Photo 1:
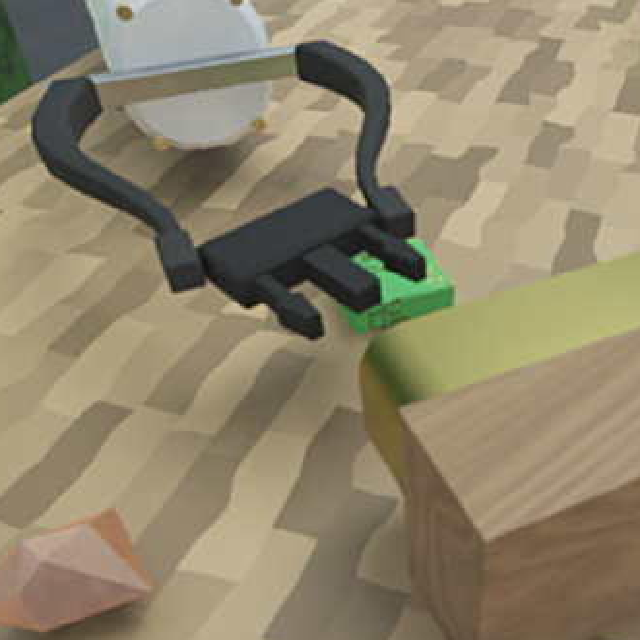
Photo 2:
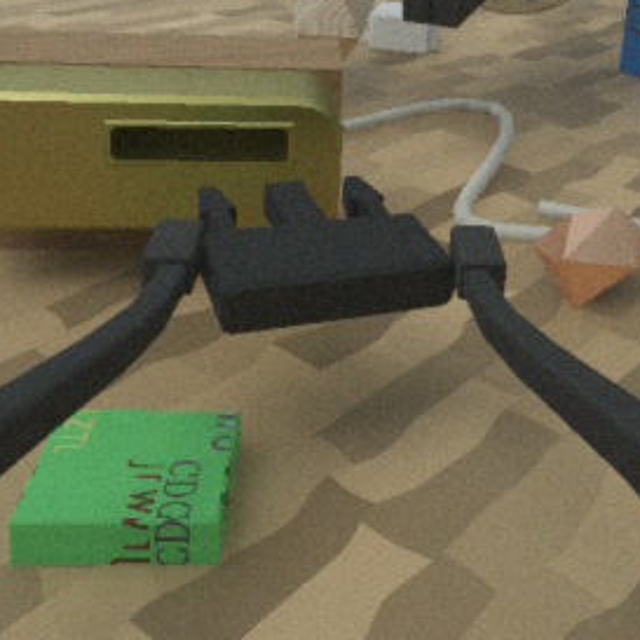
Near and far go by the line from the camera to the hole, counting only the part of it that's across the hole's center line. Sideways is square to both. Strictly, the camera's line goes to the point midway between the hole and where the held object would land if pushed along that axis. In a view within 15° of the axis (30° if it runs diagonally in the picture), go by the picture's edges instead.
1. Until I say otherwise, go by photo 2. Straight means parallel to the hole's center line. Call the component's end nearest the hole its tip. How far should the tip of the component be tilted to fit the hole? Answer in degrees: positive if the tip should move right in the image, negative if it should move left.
+16°
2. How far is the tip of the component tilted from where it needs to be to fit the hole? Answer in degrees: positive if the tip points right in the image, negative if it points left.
-16°
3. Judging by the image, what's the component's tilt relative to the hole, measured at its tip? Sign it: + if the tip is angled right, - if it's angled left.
-16°
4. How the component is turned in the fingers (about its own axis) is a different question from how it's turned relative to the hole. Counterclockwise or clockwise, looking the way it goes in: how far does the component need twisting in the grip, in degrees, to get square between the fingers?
counterclockwise, 2 degrees
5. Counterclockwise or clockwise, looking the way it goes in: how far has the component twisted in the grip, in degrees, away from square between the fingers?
clockwise, 2 degrees
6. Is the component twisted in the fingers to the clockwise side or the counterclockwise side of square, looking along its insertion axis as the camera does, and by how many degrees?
the clockwise side, 2 degrees
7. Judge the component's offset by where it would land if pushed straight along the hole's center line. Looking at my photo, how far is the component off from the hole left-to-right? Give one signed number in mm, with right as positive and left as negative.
+18.2 mm
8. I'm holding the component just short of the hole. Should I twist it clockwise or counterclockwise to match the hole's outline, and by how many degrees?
Counterclockwise, 2 degrees.
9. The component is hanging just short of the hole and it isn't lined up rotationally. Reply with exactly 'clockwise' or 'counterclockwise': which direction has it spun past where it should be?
clockwise
